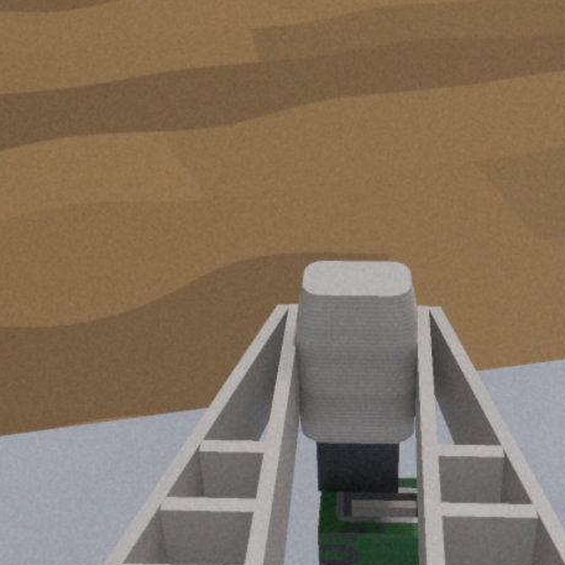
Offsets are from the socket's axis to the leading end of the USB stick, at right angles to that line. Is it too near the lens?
No

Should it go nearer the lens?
Yes

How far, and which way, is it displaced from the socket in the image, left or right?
4 mm left

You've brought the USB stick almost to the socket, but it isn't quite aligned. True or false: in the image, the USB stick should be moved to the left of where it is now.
False

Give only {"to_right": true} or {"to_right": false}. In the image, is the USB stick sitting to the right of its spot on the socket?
{"to_right": false}
